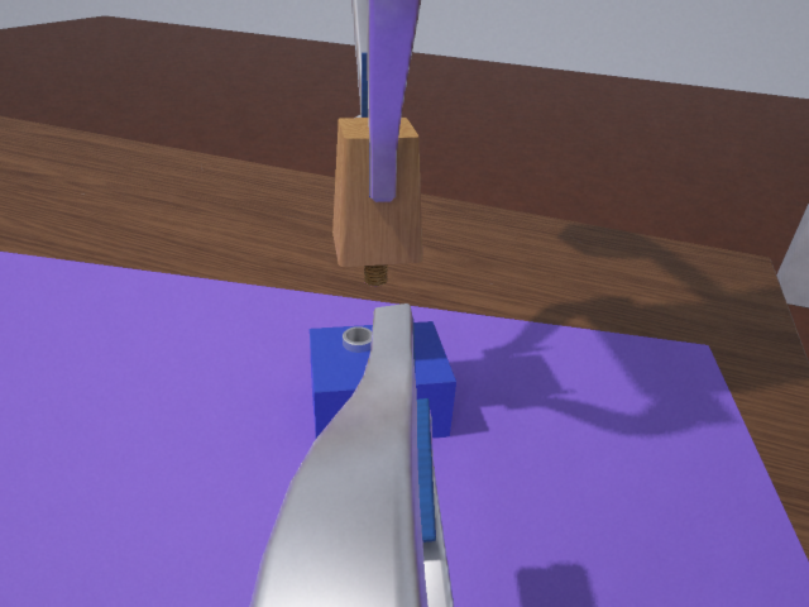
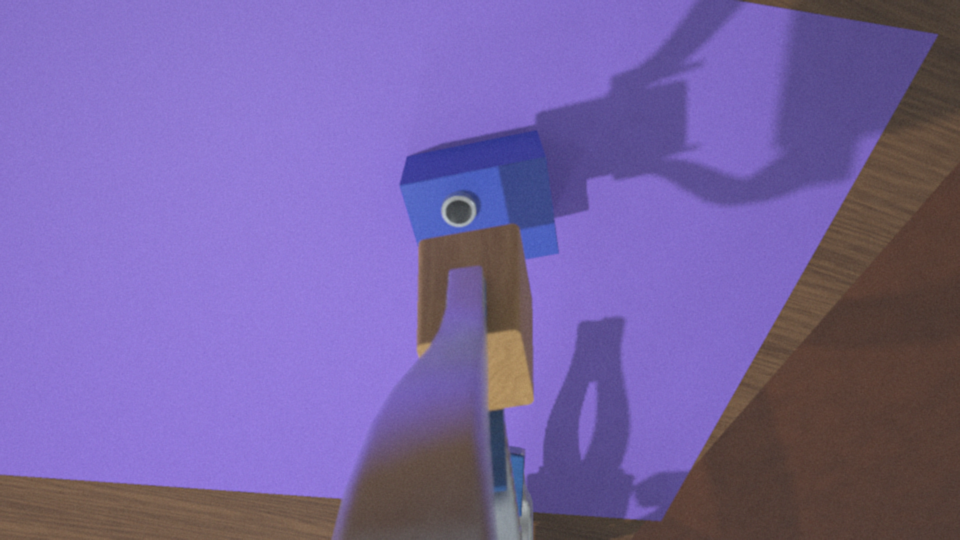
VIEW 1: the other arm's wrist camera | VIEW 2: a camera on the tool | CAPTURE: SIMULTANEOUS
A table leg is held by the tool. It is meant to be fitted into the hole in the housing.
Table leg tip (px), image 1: [375, 281]
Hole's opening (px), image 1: [358, 335]
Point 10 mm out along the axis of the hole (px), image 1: [358, 316]
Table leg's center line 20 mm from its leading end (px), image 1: [376, 237]
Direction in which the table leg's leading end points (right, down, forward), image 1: [-0.03, 0.85, 0.53]
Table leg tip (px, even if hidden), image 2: [477, 248]
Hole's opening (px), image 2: [458, 212]
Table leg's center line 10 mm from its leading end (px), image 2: [477, 263]
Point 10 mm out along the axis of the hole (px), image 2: [458, 224]
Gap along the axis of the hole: 28.1 mm
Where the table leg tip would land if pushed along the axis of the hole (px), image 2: [476, 212]
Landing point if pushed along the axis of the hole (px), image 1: [374, 336]

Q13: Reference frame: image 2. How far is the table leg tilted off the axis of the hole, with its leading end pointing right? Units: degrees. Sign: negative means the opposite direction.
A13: +1

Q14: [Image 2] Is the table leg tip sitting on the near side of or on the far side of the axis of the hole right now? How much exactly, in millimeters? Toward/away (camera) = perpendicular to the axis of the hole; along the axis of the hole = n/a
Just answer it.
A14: 0.2 mm to the far side

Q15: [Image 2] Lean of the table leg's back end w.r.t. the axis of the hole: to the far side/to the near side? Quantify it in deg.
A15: 0°

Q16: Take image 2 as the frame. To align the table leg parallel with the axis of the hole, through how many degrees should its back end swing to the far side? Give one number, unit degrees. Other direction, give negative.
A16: 0
